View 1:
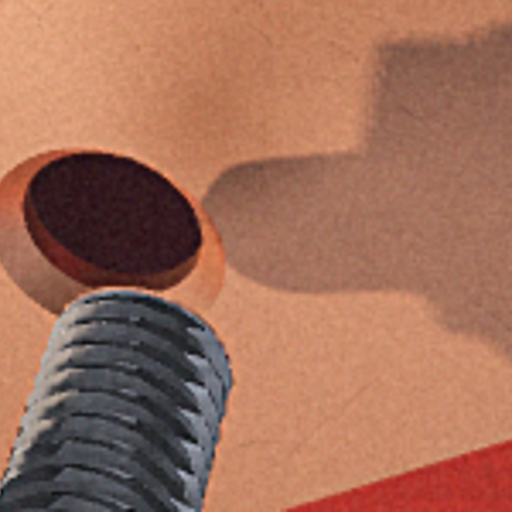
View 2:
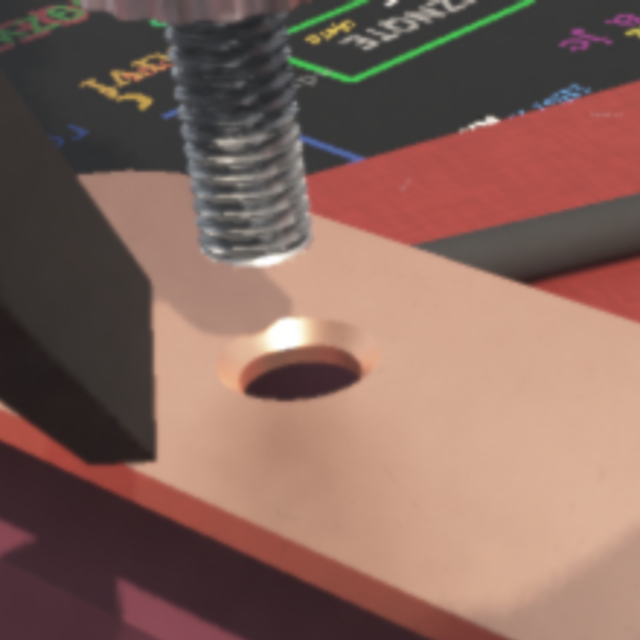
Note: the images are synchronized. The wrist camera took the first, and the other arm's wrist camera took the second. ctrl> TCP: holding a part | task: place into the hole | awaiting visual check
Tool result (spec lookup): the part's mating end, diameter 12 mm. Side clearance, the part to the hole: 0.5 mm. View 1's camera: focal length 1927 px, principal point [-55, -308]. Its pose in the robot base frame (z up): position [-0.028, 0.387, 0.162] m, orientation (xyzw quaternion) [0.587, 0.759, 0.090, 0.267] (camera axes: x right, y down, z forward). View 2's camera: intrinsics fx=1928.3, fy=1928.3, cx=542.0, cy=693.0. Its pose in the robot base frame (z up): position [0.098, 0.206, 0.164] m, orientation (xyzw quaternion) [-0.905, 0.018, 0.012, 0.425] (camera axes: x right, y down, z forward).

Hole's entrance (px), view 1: [104, 244]
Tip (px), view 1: [143, 351]
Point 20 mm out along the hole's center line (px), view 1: [29, 470]
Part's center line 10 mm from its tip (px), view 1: [107, 475]
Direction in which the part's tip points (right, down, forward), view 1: [0.30, -0.45, 0.84]
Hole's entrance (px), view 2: [298, 358]
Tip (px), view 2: [257, 244]
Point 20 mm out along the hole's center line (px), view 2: [274, 179]
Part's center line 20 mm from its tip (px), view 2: [230, 54]
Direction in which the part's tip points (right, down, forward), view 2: [0.04, 0.77, 0.64]
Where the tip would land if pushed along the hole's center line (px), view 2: [270, 338]
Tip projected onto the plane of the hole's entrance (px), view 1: [177, 234]
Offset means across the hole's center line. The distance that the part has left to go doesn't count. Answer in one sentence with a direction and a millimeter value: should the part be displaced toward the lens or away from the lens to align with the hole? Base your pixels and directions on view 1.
It should be displaced 3.3 mm away from the lens.
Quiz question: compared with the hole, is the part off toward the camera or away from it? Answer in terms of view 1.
Toward it
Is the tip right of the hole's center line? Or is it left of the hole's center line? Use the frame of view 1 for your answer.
Right
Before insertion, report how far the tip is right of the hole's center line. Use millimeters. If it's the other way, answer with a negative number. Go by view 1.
4.5
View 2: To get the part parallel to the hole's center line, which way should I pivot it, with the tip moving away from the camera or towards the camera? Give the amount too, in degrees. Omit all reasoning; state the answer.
0 deg
